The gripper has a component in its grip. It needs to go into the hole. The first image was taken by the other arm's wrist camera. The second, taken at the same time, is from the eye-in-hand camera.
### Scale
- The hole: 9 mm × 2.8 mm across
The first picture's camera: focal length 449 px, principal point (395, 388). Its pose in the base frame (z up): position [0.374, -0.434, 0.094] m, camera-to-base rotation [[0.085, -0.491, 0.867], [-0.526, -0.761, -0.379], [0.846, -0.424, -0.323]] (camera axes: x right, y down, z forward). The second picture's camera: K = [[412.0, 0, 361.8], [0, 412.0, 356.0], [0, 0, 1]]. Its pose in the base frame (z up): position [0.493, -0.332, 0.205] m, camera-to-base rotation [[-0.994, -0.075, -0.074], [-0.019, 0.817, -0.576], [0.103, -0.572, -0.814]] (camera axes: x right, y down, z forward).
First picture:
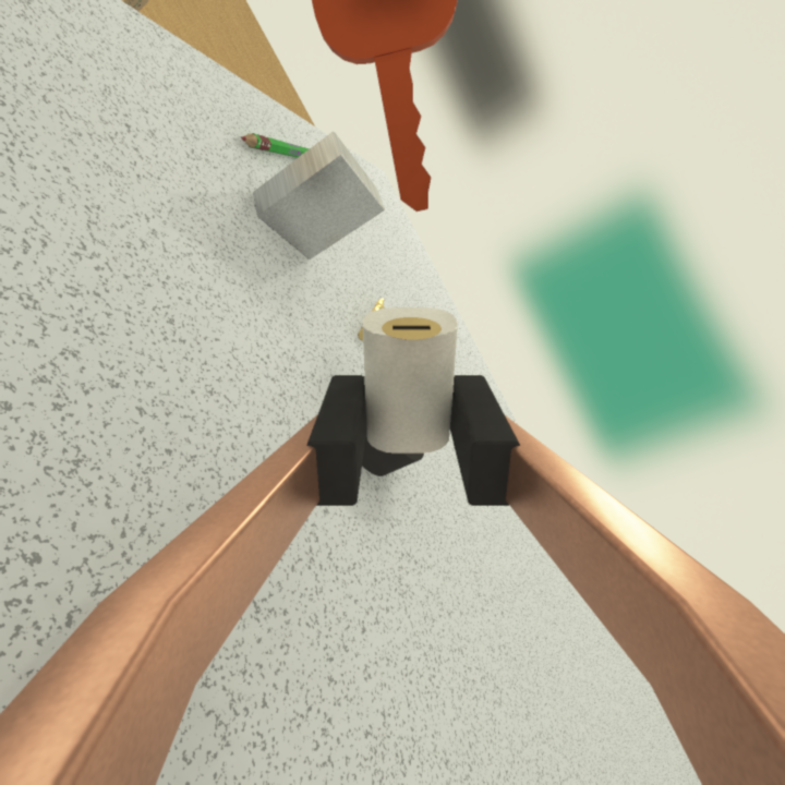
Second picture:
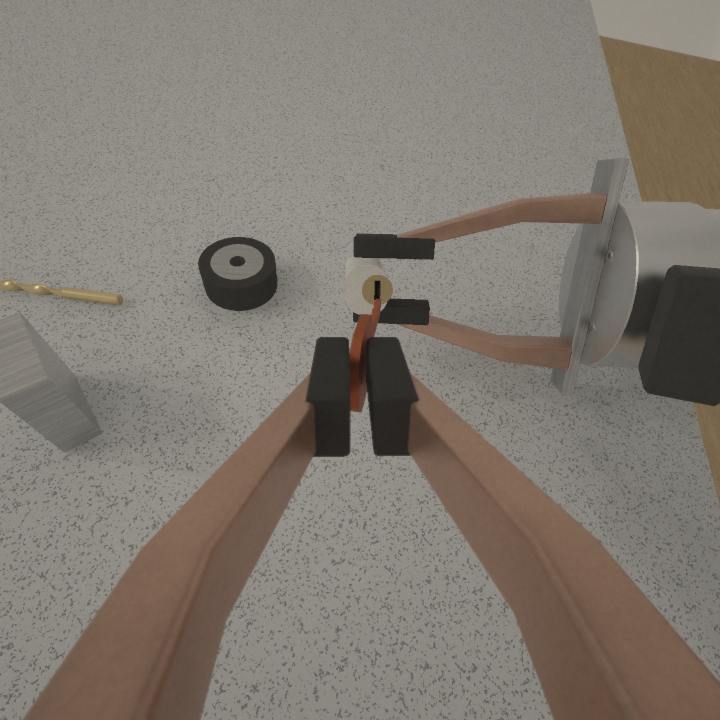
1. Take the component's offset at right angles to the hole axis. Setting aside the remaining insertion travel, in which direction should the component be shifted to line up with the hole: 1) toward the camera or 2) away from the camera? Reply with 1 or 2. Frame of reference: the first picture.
1
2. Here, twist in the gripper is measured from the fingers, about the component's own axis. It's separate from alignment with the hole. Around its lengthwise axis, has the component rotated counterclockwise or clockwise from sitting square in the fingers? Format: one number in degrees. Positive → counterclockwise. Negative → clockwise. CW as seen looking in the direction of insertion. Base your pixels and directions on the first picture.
+1
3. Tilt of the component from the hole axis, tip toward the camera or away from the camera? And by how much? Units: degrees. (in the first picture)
Toward, 11°
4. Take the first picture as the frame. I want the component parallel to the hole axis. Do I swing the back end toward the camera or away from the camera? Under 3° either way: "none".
Toward
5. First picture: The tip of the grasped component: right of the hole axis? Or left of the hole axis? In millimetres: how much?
Right, 1.8 mm
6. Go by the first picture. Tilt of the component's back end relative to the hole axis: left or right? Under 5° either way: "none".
Left
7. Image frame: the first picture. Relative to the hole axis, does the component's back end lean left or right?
Left
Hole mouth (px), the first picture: (411, 327)
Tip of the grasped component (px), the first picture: (422, 210)
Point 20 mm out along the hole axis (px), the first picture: (413, 241)
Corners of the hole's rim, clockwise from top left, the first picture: (392, 325), (430, 325), (430, 330), (392, 330)
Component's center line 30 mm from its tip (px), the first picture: (393, 46)
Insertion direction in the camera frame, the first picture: [0.00, 0.87, 0.49]
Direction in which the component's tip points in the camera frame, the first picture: [0.20, 0.93, 0.30]
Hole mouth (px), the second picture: (377, 290)
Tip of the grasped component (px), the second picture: (378, 301)
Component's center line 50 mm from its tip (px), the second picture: (357, 377)
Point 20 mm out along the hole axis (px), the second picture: (380, 302)
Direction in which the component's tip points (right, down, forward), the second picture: [0.16, -0.56, 0.81]
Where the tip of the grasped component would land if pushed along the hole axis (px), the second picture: (374, 286)
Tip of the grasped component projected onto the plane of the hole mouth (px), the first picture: (419, 325)
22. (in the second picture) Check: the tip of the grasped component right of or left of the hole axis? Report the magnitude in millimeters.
Left, 1.4 mm
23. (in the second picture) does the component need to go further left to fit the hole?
no
